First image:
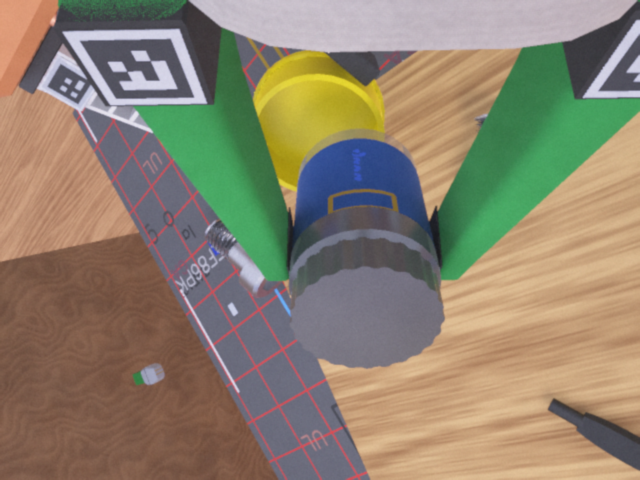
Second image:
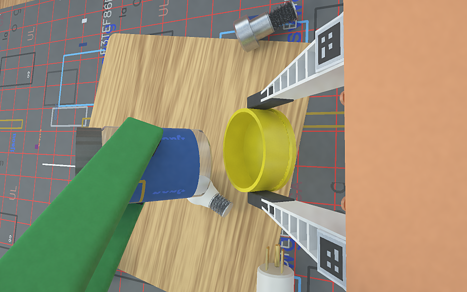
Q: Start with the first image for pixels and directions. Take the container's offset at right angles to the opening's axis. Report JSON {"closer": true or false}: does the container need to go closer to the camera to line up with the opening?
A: {"closer": true}

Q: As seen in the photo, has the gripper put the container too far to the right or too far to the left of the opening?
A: It has put it too far to the right.
